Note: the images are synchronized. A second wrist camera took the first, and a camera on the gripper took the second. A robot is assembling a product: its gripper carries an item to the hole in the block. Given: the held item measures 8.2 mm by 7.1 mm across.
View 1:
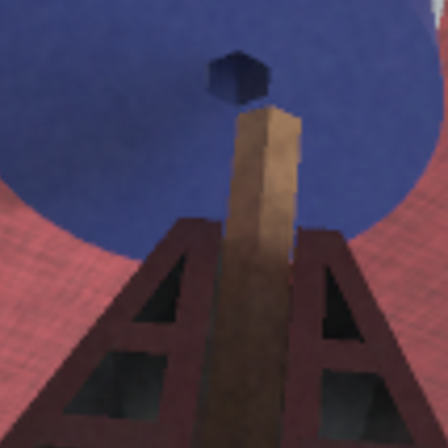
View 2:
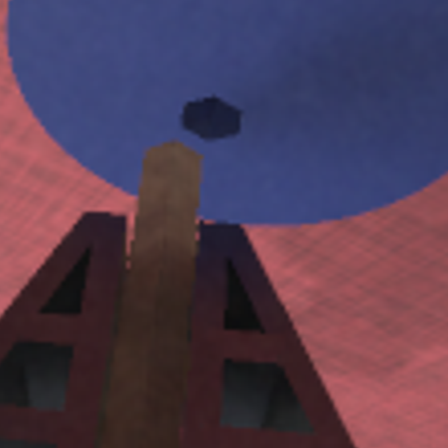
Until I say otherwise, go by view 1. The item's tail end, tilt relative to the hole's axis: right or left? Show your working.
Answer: Leading end at (269, 126)
30 mm back along its center line: (247, 373)
If it were straight, that would be at (263, 347)
The difference has a component of 15.0 px left
At about 10.21 px/mm, that's 15.0 / 10.21 = 1.5 mm
Its tail end leans asin(1.5 / 30) = 3° that way, so its leading end points right
Answer: left
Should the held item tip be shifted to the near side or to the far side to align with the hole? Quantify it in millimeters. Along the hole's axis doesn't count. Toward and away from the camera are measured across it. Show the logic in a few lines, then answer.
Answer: View 1: leading end at (269, 126), hole at (237, 79)
View 2: leading end at (172, 164), hole at (211, 119)
Let g be the gap along the axis, d the offset away from view 1's camera, and s the offset to the right in view 1
s ≈ 3.9 mm
In view 1 it looks 4.9 mm out along the axis: 0.65 g + 0.76 d - 0.02 s = 4.9
In view 2 it looks 6.0 mm out along the axis: 0.75 g - 0.66 d + 0.02 s = 6.0
Solving: g = 7.8 mm, d = -0.1 mm
Answer: far side, 0.1 mm
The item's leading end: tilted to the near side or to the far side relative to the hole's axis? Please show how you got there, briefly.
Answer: Leading end at (269, 126)
30 mm back along its center line: (247, 373)
If it were straight, that would be at (263, 347)
The difference has a component of 32.0 px to the far side
At about 5.46 px/mm, that's 32.0 / 5.46 = 5.9 mm
Its tail end leans asin(5.9 / 30) = 11° that way, so its leading end points to the near side
Answer: near side
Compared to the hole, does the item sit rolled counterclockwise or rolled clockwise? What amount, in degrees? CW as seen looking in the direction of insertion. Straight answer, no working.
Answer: 0°
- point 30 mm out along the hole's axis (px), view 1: (226, 281)
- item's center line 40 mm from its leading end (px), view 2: (141, 438)
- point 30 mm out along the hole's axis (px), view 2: (180, 323)
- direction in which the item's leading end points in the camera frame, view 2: [0.09, -0.75, 0.65]
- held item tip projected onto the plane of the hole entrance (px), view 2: (181, 116)
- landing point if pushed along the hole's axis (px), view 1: (270, 79)
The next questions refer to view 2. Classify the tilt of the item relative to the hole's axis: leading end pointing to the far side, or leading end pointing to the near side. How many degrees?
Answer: far side, 11°
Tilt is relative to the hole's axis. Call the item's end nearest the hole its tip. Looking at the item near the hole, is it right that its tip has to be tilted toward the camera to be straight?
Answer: Yes
